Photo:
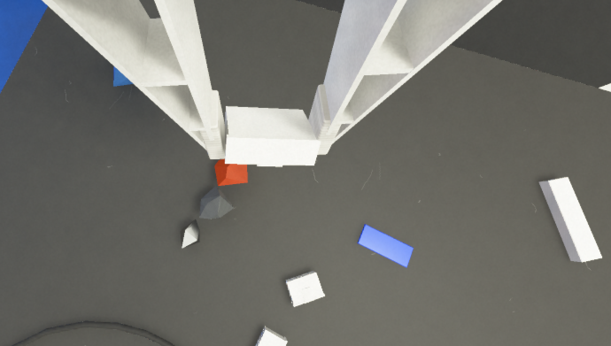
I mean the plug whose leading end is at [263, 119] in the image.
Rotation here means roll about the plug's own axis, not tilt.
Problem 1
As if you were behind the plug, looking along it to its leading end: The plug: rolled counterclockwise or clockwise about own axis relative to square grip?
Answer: Clockwise

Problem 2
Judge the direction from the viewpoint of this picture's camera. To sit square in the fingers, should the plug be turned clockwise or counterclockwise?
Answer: Counterclockwise

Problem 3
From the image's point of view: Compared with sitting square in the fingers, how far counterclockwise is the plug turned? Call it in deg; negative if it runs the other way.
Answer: -8.6

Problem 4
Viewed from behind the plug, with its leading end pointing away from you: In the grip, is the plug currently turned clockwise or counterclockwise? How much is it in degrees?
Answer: 8.6° clockwise
